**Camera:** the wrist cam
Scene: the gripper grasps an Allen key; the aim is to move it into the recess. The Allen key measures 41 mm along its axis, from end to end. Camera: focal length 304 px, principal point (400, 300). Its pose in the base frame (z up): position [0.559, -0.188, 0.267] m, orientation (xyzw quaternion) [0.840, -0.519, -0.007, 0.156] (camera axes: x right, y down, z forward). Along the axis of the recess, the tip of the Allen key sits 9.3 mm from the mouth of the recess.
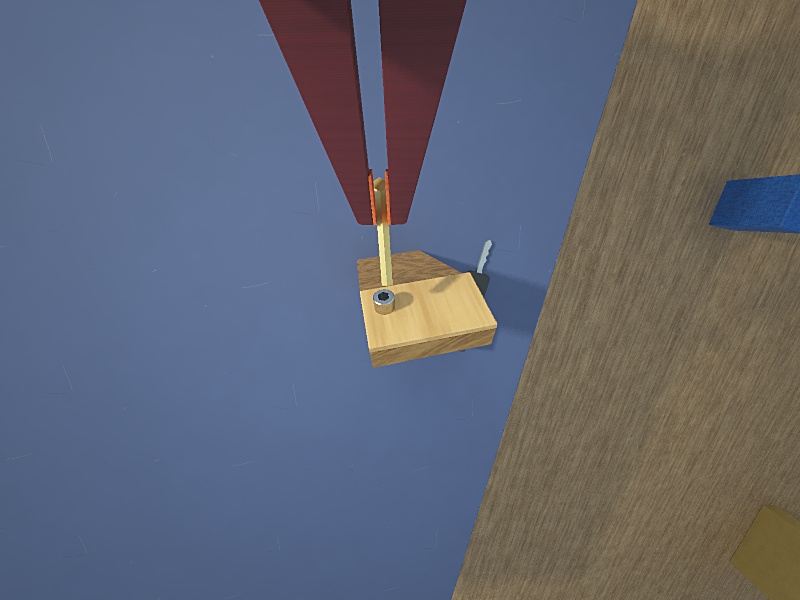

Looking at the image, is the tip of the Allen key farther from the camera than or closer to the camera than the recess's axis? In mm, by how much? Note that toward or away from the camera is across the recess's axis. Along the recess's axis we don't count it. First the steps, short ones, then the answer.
Tip at (387, 285), recess at (383, 296)
Gap along the axis ≈ 9.3 mm
Pushed straight in, it lands at (389, 300)
Its miss has a component of 4.4 px closer to the camera
Scale that way ≈ 1.7 px/mm
Offset = 4.4 / 1.7 = 2.6 mm
Final answer: Closer, 2.6 mm
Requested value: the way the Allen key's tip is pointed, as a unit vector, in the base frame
[-0.86, -0.51, 0.05]
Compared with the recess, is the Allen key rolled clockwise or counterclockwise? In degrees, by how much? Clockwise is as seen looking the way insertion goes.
Hard to tell from this view: probably between 24° clockwise and 4° counterclockwise. I'd look again from closer, or from another side.
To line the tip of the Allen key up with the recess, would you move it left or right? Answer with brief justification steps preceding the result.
Tip at (387, 285), recess at (383, 296)
Gap along the axis ≈ 9.3 mm
Pushed straight in, it lands at (389, 300)
Its miss has a component of 5.0 px right
Scale that way ≈ 2.3 px/mm
Offset = 5.0 / 2.3 = 2.2 mm
Final answer: Left
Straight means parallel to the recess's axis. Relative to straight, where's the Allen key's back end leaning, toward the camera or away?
It's leaning away from the camera.
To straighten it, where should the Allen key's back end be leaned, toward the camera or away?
It should be leaned toward the camera.
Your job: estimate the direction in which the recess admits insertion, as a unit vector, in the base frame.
[-0.69, -0.50, -0.52]
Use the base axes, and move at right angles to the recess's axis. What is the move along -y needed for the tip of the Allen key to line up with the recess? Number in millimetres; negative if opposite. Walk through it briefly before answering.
Move right ≈ -2.2 mm, along [0.54, -0.84, 0.08]
Move farther from the camera ≈ 2.6 mm, along [0.48, 0.23, -0.85]
y: -2.2 × -0.84 + 2.6 × 0.23 = 2.4 mm
Final answer: -2.4
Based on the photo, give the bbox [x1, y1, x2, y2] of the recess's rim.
[377, 292, 389, 300]
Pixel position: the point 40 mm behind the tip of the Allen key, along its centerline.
(380, 181)
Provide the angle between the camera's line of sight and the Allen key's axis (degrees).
80°
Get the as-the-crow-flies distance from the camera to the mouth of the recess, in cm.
13.3 cm
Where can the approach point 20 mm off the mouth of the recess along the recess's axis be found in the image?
(379, 261)
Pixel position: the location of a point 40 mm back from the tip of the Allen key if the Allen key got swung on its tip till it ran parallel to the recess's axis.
(378, 195)
